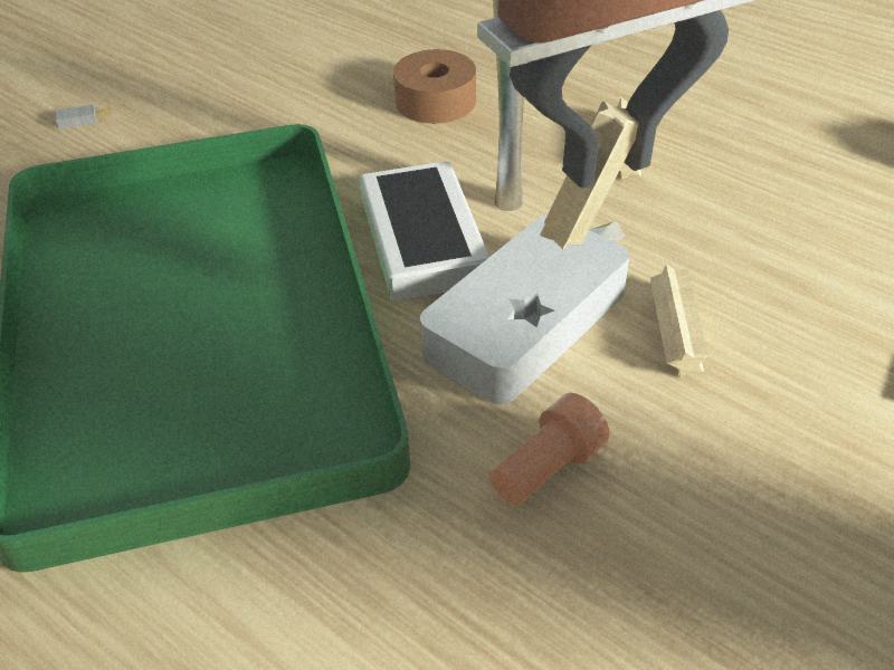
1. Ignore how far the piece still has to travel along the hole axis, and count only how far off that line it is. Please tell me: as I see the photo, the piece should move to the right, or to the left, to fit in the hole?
To the left
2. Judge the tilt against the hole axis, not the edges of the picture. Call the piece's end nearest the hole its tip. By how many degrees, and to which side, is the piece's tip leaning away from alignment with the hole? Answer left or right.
19.5 degrees, left
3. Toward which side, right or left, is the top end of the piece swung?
right
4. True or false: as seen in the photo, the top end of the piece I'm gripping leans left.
False
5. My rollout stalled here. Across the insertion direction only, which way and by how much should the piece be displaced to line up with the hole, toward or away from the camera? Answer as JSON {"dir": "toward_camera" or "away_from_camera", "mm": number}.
{"dir": "away_from_camera", "mm": 6.9}
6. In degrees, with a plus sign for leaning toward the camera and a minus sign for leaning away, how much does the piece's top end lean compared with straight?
-7.8°
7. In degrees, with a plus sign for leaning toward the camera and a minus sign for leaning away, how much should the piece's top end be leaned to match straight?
+7.8°
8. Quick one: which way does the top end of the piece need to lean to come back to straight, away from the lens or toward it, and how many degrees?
Toward the lens, 7.8°
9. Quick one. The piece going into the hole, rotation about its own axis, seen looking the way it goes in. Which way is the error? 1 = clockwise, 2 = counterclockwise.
1
